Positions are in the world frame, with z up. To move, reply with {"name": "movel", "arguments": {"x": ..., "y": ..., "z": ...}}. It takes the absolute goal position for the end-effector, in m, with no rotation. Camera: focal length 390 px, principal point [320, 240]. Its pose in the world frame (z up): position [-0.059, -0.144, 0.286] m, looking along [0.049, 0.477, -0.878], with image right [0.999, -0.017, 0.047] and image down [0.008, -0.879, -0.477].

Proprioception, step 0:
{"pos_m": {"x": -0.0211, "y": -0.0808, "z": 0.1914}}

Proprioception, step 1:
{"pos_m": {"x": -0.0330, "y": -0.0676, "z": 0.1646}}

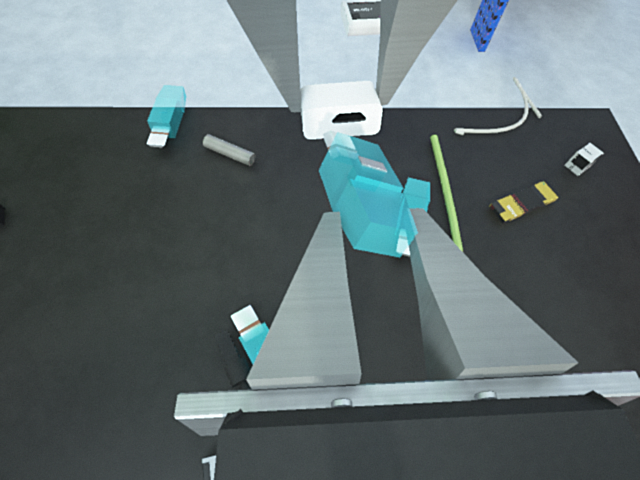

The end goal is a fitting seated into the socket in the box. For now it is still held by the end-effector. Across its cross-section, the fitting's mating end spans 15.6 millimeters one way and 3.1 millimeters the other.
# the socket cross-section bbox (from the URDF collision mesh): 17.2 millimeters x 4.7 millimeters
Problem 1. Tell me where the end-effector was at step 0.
{"x": -0.0211, "y": -0.0808, "z": 0.1914}
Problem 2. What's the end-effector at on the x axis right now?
-0.0330 m
